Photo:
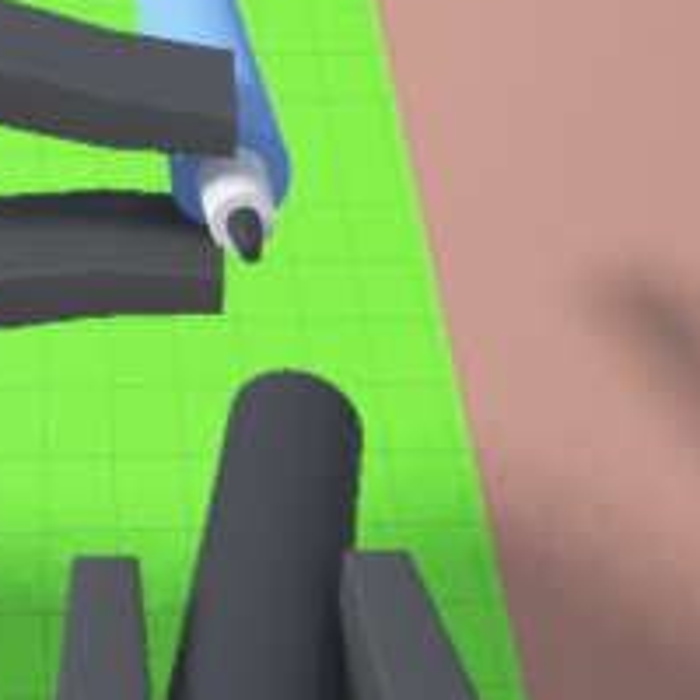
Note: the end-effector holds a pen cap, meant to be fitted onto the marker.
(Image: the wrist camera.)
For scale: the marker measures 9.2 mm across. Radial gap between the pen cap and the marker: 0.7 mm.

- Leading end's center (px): (295, 427)
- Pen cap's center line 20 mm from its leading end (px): (273, 572)
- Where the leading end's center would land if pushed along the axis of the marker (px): (257, 279)
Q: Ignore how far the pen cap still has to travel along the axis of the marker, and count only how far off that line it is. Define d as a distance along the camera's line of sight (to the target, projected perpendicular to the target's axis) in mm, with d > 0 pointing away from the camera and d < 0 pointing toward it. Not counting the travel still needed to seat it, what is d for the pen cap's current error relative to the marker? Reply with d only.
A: 3.4
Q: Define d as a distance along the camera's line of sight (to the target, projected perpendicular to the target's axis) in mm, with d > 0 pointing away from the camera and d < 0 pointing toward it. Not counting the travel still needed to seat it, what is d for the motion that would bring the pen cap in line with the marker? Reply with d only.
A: -3.4
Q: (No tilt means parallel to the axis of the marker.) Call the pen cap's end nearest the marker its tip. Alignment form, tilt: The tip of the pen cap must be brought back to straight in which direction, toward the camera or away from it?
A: The tip must be brought back 5° toward the camera.
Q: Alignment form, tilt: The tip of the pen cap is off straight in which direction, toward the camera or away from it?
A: The tip is off straight by 5° away from the camera.
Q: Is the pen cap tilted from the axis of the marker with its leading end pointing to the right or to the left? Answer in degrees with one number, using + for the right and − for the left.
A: 15
